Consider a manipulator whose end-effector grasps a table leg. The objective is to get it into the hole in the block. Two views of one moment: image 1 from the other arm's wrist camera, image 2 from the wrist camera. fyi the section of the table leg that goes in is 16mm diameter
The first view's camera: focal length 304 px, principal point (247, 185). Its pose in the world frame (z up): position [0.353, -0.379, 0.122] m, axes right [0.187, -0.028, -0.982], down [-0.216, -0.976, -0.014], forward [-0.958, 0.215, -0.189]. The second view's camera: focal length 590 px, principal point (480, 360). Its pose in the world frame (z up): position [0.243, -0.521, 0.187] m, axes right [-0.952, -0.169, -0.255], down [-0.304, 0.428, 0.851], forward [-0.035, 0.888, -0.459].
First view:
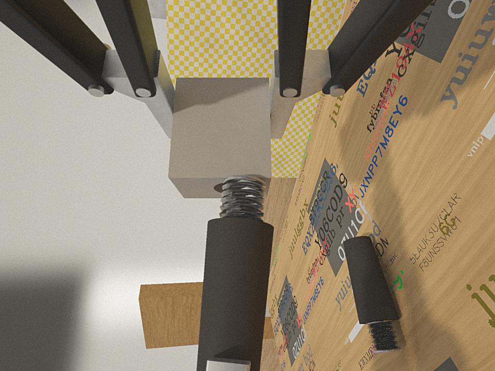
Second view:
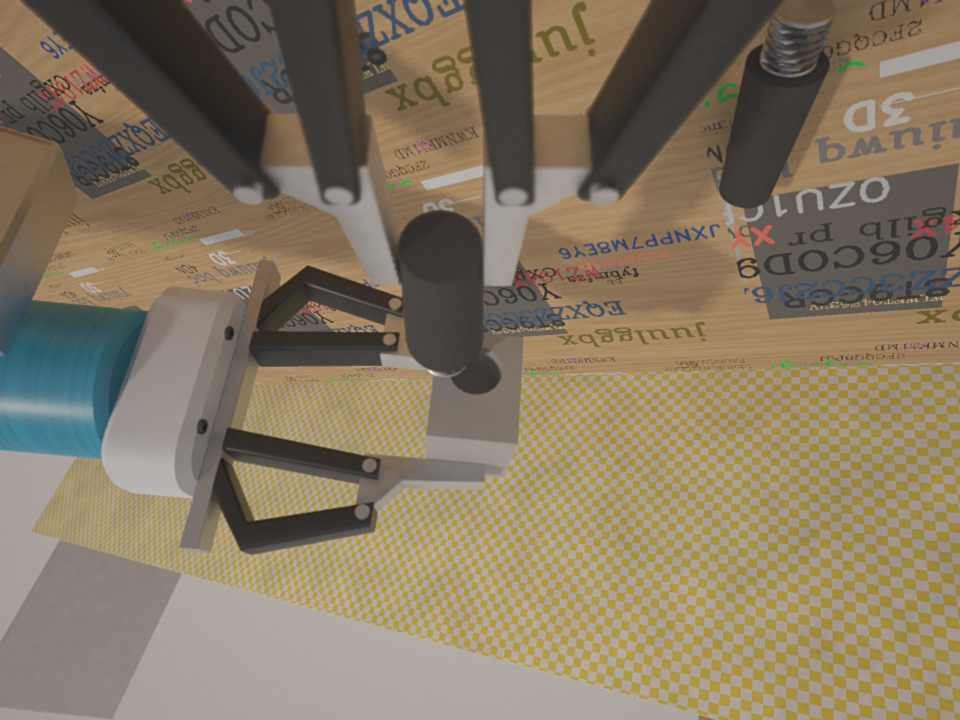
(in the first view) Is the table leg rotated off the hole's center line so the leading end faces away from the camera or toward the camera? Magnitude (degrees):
away, 2°
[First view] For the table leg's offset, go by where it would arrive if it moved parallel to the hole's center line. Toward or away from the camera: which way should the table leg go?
Away from the camera
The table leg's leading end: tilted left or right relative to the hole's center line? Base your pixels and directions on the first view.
right
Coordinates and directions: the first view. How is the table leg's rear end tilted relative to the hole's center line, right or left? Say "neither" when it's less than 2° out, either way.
left
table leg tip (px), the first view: (244, 182)
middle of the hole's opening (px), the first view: (235, 188)
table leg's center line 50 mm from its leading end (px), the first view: (231, 335)
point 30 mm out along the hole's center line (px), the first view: (234, 267)
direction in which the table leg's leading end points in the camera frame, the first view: [0.08, -0.94, 0.33]
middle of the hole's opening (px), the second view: (475, 369)
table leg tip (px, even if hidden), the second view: (445, 354)
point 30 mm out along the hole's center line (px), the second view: (483, 325)
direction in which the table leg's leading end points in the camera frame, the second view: [-0.04, 0.34, 0.94]
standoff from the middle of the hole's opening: 0.7 mm
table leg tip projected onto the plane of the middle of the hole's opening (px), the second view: (445, 355)
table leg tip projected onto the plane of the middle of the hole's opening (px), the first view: (244, 180)
